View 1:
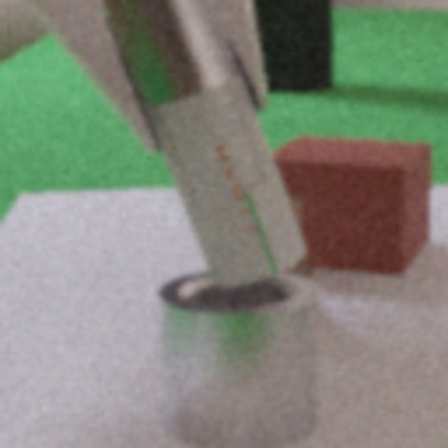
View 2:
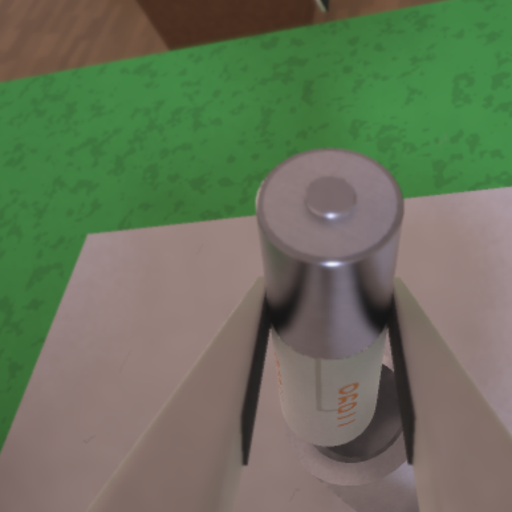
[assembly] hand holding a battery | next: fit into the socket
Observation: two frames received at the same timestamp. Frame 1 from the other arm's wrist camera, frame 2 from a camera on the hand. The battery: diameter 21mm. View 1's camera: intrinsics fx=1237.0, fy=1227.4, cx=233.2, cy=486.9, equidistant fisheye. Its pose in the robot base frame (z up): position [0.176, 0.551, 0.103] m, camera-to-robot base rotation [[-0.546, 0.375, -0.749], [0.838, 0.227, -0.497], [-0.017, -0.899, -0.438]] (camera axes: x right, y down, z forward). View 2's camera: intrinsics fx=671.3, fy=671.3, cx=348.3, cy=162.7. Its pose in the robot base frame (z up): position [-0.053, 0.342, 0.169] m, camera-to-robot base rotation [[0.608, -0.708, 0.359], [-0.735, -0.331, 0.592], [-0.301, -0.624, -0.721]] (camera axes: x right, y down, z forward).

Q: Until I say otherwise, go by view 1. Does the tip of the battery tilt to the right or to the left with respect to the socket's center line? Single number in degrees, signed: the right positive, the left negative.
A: +19

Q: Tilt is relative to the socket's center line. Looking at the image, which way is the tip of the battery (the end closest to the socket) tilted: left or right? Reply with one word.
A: right

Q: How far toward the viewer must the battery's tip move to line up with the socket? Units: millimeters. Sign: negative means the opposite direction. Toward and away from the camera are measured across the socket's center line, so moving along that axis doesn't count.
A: +0.7

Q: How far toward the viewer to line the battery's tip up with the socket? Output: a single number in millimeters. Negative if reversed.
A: +0.7

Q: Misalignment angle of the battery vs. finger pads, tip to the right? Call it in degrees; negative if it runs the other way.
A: 0

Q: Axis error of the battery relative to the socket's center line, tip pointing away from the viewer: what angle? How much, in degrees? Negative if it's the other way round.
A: +3

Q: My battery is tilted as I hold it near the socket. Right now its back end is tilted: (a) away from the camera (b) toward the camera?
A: b
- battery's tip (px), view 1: [259, 266]
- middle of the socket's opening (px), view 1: [238, 290]
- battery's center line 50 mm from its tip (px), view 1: [176, 48]
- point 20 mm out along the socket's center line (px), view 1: [237, 199]
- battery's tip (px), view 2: [328, 397]
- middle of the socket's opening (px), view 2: [355, 403]
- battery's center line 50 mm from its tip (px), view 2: [329, 276]
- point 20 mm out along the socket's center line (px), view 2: [326, 367]
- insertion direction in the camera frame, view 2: [0.30, 0.62, 0.72]
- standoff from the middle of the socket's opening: 5.2 mm
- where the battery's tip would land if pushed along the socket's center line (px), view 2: [336, 406]
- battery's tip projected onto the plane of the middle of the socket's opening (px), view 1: [259, 289]

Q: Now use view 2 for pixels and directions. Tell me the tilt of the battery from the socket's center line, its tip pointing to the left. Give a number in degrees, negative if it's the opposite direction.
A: +19

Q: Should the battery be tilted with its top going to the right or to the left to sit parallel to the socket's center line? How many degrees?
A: left, 19 degrees
